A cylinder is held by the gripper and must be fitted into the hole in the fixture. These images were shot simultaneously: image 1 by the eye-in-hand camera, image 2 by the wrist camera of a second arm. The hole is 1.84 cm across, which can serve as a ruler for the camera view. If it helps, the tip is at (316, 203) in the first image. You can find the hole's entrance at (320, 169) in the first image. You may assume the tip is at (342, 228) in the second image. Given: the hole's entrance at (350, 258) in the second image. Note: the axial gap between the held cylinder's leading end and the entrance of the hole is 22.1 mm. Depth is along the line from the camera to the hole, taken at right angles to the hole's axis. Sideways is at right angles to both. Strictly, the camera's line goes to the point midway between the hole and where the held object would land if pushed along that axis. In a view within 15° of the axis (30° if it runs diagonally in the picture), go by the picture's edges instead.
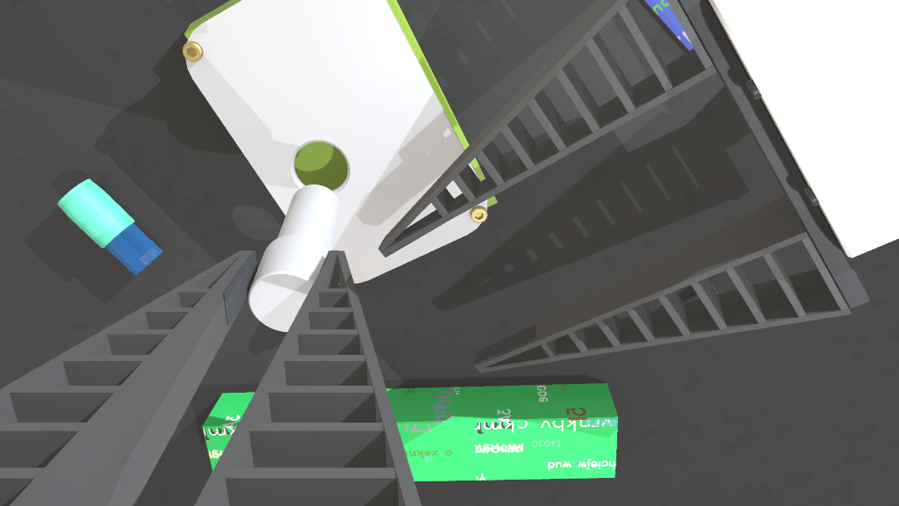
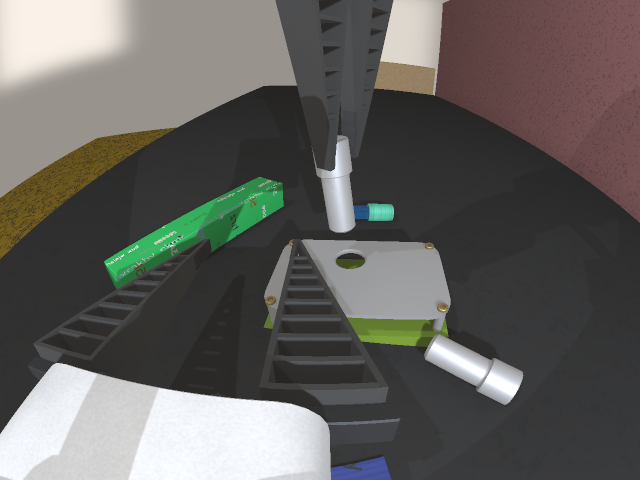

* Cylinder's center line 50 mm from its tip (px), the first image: (287, 300)
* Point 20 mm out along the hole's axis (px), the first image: (309, 191)
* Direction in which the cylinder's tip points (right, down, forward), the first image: [-0.02, -0.54, 0.84]
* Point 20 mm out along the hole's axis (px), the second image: (349, 230)
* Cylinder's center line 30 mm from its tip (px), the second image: (335, 178)
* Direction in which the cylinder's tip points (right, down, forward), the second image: [0.16, 0.85, 0.50]
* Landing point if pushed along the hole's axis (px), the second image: (343, 258)
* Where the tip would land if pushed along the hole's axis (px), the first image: (327, 178)
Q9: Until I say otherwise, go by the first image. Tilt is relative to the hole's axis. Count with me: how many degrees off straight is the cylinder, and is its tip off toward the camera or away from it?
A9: 5 degrees, toward the camera.
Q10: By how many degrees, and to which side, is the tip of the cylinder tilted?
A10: 3° to the left
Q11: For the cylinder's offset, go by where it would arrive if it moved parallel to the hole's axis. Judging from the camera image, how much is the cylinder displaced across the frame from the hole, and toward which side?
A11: 3 mm toward the right
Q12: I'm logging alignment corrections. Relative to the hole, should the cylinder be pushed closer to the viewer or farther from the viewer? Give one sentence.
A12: It should be pushed closer to the viewer.
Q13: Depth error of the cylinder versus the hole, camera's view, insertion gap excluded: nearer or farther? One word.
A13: farther
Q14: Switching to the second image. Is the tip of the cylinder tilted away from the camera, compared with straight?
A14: No
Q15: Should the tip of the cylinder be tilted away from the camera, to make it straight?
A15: Yes
